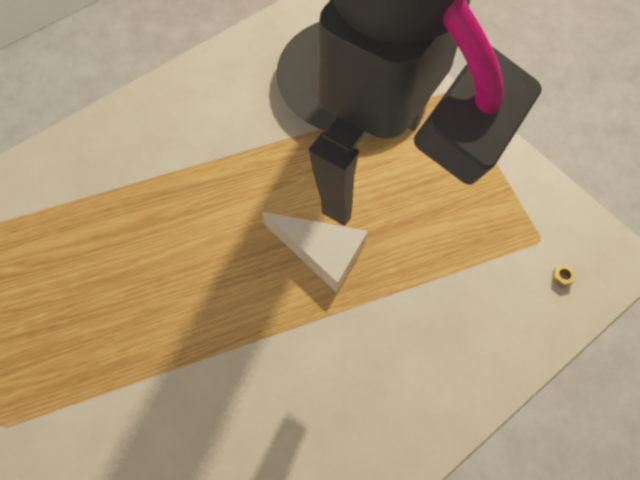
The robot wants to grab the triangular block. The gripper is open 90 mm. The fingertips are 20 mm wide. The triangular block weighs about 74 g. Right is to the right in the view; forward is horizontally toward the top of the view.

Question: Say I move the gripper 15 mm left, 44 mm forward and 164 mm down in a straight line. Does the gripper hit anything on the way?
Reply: No.
